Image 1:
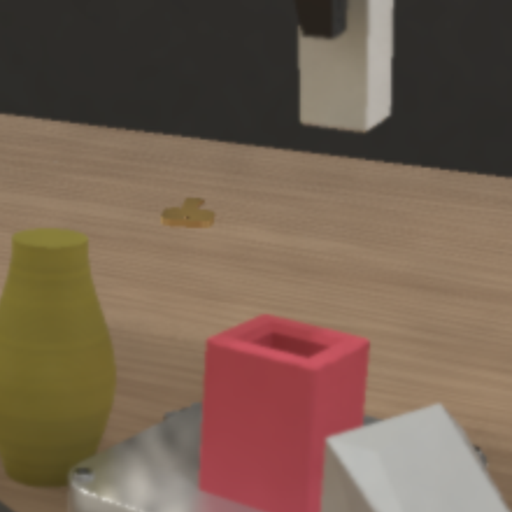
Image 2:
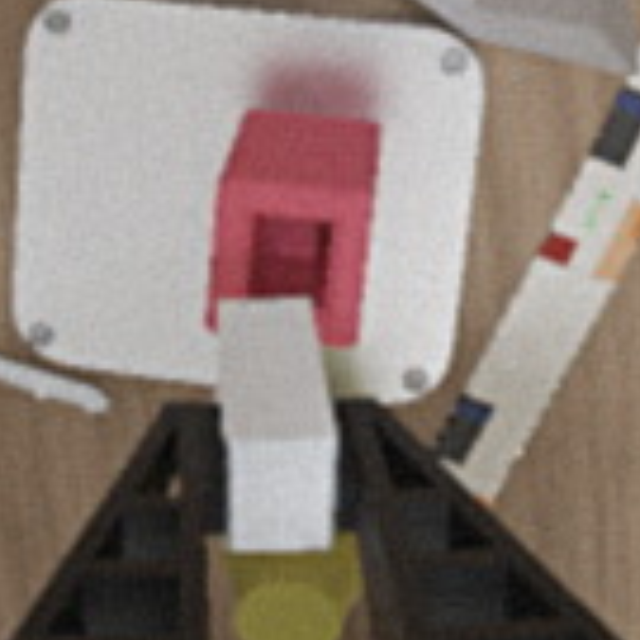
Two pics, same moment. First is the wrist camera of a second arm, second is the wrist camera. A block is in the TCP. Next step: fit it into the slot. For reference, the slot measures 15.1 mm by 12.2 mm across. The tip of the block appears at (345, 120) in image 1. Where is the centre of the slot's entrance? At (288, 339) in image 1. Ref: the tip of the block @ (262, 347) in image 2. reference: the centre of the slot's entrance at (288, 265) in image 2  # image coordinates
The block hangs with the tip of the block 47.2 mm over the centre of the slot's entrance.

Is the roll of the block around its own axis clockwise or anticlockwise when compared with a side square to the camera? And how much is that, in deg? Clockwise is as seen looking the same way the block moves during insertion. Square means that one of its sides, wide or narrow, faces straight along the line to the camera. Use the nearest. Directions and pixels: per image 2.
6.8° clockwise

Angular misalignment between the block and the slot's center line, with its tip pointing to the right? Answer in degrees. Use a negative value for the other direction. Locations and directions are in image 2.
-9.0

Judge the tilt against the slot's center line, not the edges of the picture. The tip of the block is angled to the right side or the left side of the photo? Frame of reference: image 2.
It is angled to the left side.

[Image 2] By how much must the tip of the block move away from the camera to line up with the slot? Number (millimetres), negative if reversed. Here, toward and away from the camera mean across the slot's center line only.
9.4
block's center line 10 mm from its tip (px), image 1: (345, 70)
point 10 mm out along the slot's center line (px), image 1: (291, 293)
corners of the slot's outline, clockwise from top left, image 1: (242, 338), (273, 324), (334, 339), (305, 354)
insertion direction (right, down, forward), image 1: [-0.05, 0.95, 0.30]
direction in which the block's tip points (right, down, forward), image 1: [0.04, 0.90, 0.43]
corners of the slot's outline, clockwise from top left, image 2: (252, 217), (332, 225), (323, 312), (244, 304)
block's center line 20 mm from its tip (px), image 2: (271, 424)
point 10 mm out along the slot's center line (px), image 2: (281, 292)
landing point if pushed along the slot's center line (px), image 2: (295, 210)
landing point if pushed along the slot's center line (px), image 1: (327, 349)

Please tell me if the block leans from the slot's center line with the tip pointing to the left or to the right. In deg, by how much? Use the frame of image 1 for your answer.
3.9° right

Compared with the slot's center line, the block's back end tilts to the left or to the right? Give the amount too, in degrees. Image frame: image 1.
3.9° left

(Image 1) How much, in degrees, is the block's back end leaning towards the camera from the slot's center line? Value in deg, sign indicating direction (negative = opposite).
8.3

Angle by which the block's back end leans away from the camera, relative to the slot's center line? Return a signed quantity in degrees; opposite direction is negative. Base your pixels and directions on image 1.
-8.3
